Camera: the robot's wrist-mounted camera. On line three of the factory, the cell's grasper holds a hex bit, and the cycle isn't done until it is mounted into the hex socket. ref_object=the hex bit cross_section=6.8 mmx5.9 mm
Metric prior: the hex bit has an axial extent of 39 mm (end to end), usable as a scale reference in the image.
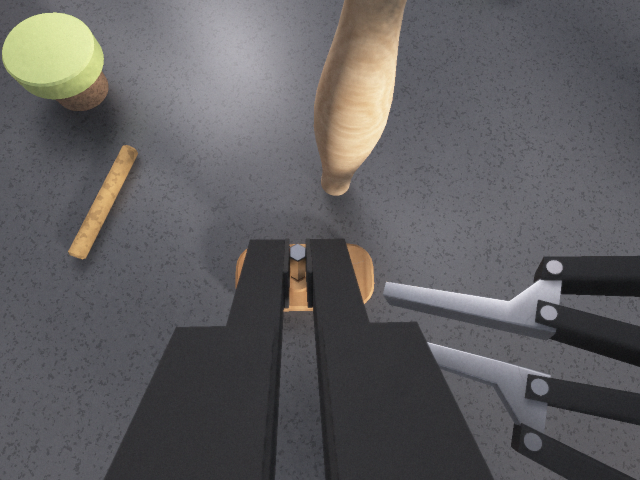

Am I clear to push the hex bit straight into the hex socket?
Yes. It's lined up and straight, so push it straight in.
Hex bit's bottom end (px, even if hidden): (297, 272)
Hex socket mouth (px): (297, 272)
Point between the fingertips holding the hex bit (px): (297, 254)
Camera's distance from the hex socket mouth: 17.6 cm
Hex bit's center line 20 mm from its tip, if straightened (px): (297, 263)
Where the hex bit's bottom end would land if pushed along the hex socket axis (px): (297, 273)
